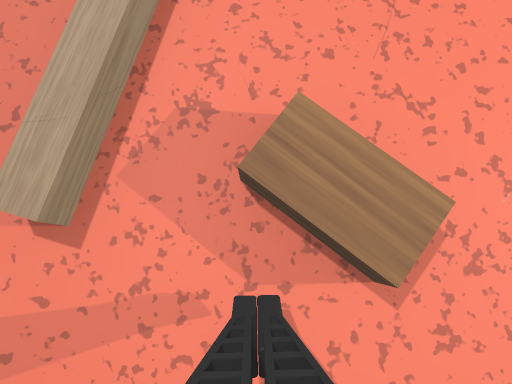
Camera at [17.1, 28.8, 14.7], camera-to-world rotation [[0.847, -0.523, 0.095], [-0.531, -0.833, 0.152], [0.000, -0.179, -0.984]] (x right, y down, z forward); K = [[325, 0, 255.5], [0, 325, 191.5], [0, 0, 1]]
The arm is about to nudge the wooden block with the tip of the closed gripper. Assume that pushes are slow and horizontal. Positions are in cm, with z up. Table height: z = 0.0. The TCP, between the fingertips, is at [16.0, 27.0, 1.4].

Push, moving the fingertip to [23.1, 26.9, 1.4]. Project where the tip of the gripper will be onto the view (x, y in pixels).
[402, 211]

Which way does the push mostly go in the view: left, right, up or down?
right

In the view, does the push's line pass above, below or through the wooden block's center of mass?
Below it

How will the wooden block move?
It slides, and turns counterclockwise by about 40° (seen from above).
